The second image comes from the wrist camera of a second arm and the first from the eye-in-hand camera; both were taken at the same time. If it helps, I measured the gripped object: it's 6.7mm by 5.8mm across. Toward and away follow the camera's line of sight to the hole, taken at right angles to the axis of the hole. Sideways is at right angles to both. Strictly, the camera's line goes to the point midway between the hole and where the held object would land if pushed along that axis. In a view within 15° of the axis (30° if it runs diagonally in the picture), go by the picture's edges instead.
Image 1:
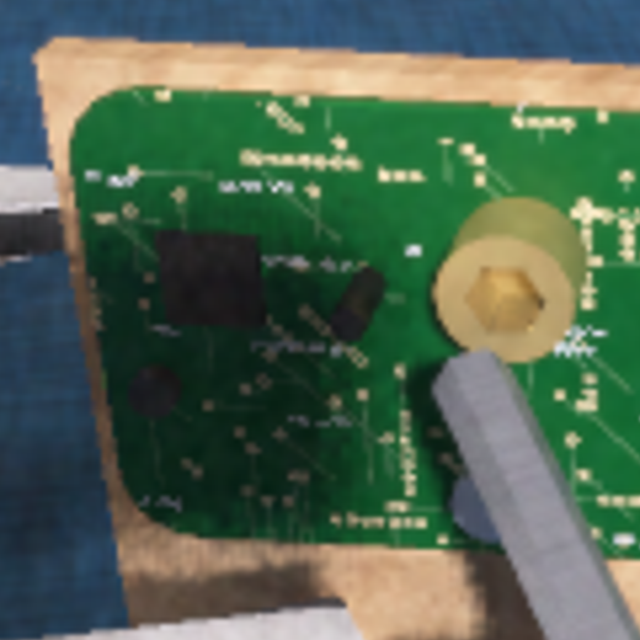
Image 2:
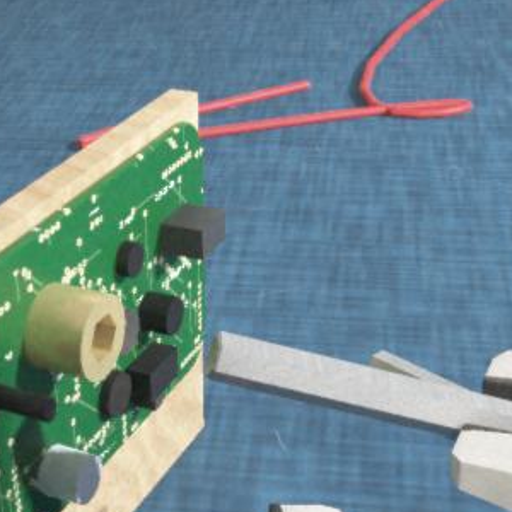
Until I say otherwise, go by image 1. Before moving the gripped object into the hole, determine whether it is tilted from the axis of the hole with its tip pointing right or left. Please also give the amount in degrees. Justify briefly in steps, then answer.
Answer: Tip at (469, 373)
20 mm back along its center line: (555, 553)
If it were straight, that would be at (419, 499)
The difference has a component of 148.4 px right
At about 13.42 px/mm, that's 148.4 / 13.42 = 11.1 mm
Its rear end leans asin(11.1 / 20) = 34° that way, so its tip points left
=> Left, 34°
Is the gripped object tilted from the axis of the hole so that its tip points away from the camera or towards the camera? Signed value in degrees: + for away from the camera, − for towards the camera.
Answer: -9
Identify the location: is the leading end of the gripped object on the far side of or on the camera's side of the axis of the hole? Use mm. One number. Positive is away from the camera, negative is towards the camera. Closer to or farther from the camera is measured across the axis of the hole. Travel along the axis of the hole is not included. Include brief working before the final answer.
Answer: Image 1: tip at (469, 373), hole at (505, 301)
Image 2: tip at (211, 354), hole at (103, 338)
Let g be the gap along the axis, d the offset away from image 1's camera, and s the offset to the right in image 1
s ≈ -0.5 mm
In image 1 it looks 6.6 mm out along the axis: 0.47 g + 0.88 d = 6.6
In image 2 it looks 14.4 mm out along the axis: 0.89 g + 0.09 d + 0.44 s = 14.4
Solving: g = 16.6 mm, d = -1.3 mm
=> -1.3
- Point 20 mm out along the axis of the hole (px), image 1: (462, 408)
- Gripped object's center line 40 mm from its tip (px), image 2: (491, 421)
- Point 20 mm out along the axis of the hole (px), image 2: (236, 368)
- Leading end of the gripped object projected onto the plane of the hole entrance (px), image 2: (102, 330)
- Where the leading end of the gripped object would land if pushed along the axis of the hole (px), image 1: (504, 287)
